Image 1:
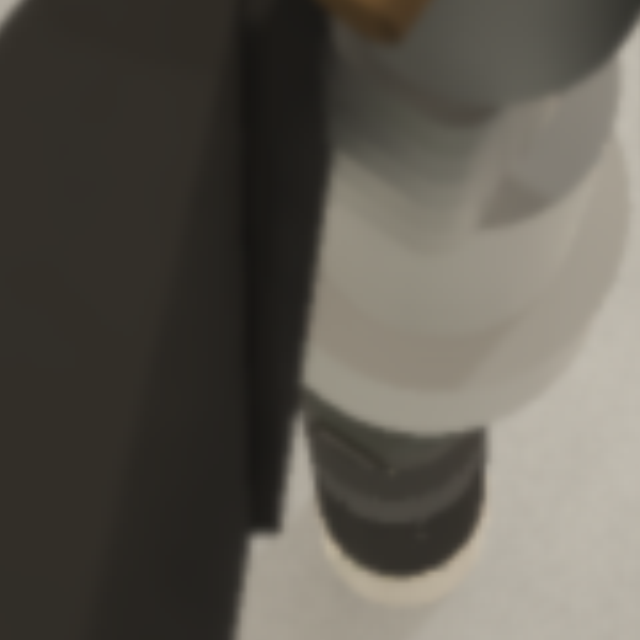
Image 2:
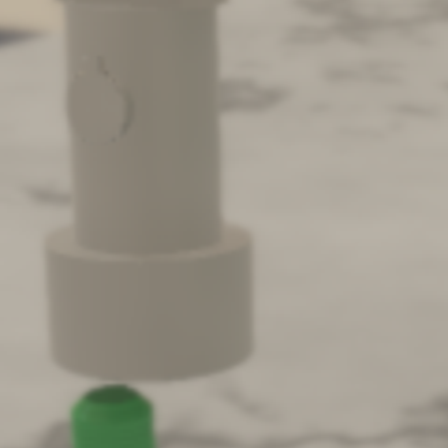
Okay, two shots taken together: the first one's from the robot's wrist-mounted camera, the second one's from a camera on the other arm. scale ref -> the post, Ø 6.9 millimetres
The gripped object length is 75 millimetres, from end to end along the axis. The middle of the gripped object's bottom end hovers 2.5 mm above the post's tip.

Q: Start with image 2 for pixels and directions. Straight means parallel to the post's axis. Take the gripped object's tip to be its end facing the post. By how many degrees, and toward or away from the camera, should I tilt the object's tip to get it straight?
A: 3 degrees, away from the camera.
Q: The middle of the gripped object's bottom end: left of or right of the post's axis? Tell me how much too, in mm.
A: right, 4 mm
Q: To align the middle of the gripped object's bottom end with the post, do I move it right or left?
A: left
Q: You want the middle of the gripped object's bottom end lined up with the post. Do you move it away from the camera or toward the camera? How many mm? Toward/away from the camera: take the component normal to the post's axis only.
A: toward, 2 mm
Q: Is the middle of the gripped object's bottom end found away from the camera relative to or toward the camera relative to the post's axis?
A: away
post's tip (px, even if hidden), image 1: (378, 192)
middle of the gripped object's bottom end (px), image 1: (430, 250)
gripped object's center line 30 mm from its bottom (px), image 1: (469, 68)
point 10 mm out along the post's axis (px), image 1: (374, 133)
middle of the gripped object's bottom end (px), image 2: (152, 353)
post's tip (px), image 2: (111, 394)
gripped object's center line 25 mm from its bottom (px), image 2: (142, 50)
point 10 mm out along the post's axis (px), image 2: (103, 278)
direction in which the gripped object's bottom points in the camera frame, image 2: [0.00, 0.95, 0.31]
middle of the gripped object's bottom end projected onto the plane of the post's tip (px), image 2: (154, 381)
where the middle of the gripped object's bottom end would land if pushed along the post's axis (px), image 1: (430, 264)
